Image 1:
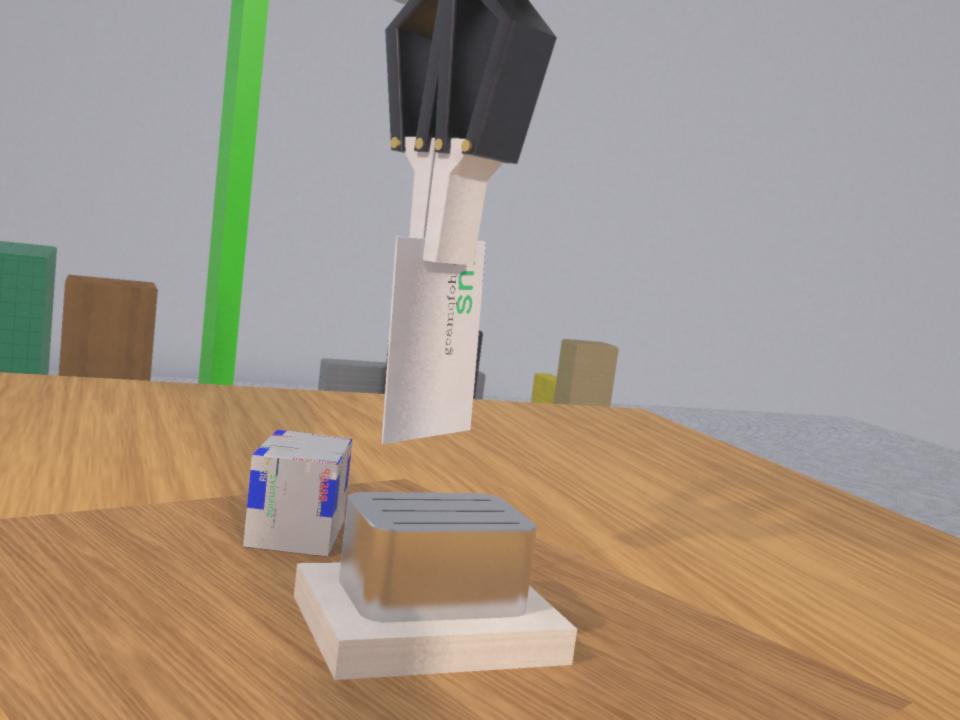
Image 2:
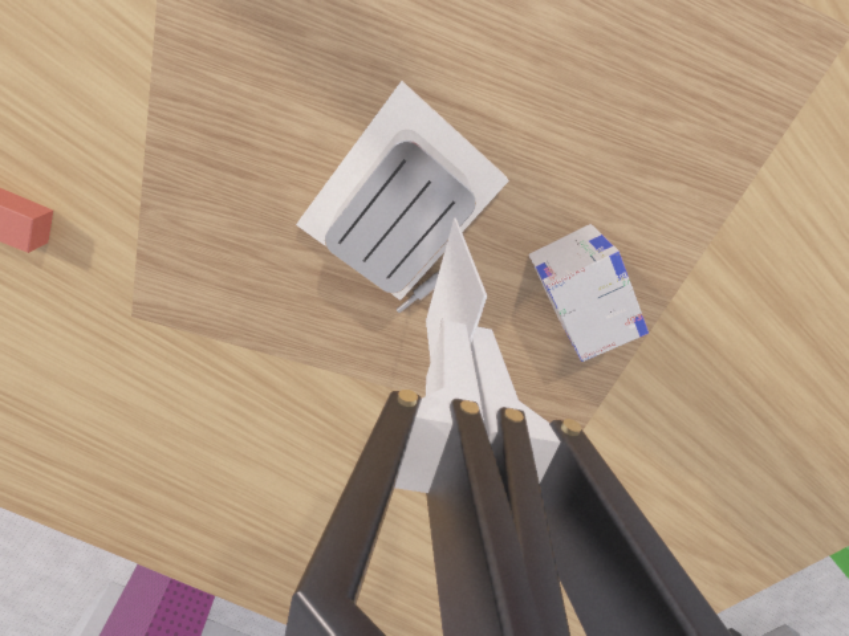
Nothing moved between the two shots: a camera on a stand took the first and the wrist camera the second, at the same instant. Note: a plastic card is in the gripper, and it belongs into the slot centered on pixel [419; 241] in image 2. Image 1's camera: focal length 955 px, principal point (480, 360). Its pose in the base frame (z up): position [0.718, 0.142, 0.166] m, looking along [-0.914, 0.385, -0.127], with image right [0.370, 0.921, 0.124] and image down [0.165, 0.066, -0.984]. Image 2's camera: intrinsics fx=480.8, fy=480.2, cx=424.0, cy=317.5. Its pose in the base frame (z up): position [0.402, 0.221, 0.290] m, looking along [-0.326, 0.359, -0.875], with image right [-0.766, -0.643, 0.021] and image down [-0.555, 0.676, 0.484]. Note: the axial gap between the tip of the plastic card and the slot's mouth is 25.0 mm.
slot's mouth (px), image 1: (433, 499)
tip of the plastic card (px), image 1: (428, 436)
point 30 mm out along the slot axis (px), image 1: (441, 431)
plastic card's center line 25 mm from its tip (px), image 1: (432, 380)
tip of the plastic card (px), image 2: (440, 271)
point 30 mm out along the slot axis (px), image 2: (420, 264)
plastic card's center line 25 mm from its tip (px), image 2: (444, 293)
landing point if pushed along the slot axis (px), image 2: (437, 252)
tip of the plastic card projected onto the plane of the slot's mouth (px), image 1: (421, 491)
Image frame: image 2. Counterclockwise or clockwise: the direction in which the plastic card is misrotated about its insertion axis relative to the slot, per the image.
counterclockwise
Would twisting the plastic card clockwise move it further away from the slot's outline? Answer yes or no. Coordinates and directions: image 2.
No
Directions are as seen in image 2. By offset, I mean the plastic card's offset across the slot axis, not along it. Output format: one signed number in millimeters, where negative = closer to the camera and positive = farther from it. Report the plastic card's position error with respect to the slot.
7
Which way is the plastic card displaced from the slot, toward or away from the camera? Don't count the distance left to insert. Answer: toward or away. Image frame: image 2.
away
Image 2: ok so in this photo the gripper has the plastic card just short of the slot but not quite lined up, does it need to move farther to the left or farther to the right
farther to the left
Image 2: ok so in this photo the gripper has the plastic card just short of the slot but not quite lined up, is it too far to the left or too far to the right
too far to the right
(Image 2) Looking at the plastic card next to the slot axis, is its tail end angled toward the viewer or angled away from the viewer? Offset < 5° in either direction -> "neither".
neither
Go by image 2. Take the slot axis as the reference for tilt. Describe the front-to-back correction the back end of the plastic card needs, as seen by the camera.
Leaning away from the camera
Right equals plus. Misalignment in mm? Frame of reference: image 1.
-5 mm
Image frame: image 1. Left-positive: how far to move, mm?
-5 mm
